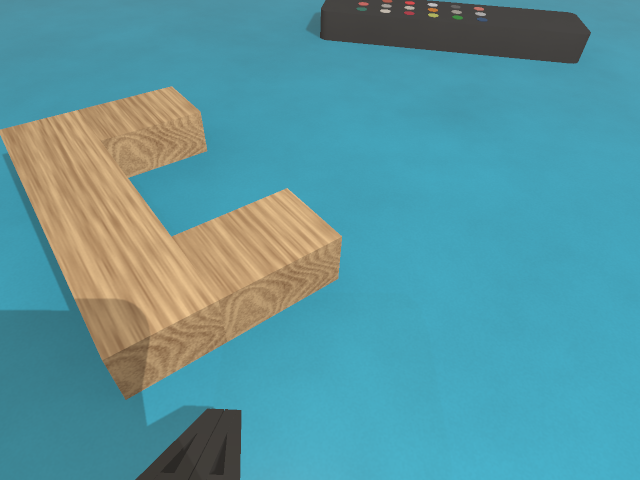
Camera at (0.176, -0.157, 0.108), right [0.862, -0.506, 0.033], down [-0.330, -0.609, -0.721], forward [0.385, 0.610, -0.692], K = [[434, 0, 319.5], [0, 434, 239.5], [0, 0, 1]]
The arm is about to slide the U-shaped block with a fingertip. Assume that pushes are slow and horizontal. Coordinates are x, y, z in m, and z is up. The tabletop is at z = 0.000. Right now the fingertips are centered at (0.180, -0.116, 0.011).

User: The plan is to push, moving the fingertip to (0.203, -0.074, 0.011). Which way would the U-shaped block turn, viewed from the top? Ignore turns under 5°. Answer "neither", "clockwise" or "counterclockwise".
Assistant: counterclockwise
